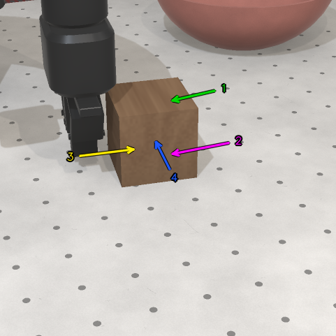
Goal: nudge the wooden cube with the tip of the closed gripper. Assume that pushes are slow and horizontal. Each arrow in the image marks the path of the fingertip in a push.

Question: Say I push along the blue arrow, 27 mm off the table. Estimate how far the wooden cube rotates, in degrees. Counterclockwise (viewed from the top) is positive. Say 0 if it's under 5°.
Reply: 0

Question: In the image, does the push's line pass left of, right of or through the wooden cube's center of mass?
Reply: Through it

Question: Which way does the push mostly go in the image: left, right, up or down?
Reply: up
